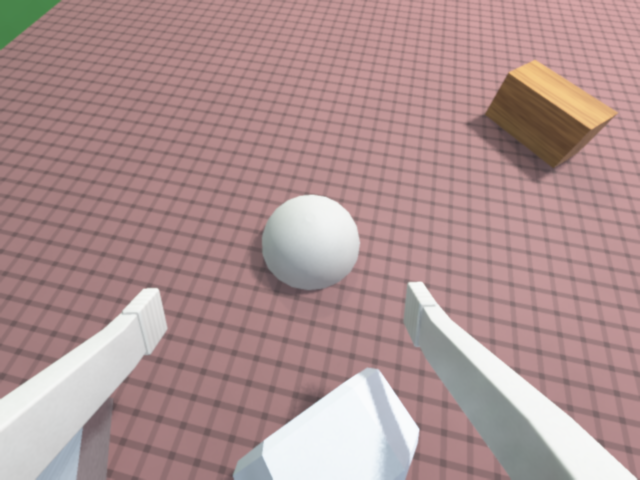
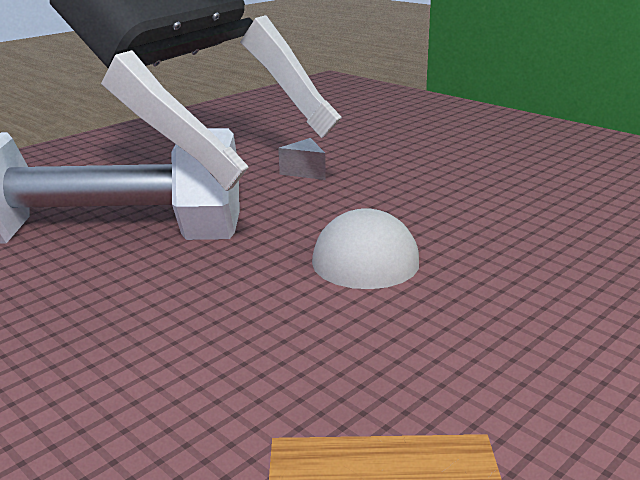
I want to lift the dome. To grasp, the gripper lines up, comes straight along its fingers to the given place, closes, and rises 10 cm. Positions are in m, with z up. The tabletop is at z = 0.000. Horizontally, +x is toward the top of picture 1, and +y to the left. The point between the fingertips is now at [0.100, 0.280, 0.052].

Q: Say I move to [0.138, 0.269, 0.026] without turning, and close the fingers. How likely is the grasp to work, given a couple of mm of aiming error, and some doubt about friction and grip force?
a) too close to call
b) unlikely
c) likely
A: b

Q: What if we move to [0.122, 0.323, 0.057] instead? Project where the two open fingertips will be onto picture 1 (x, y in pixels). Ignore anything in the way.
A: [63, 249] and [295, 244]

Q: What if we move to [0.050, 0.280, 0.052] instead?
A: [123, 474] and [426, 462]

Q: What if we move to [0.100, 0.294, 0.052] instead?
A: [126, 309] and [369, 302]

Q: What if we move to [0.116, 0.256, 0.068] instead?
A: [223, 251] and [476, 245]

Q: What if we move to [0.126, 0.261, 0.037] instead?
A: [234, 262] and [431, 257]

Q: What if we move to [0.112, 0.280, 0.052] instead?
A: [171, 279] and [401, 273]
